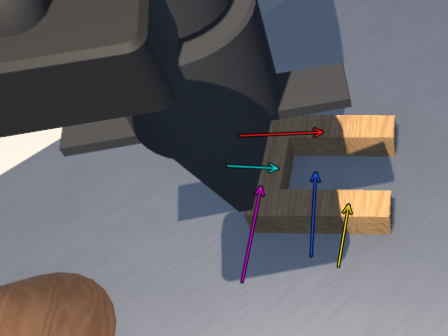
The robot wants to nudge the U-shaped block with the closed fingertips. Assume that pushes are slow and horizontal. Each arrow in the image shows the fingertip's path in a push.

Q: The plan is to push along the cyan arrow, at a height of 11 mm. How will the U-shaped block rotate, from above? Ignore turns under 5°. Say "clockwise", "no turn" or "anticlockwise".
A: no turn
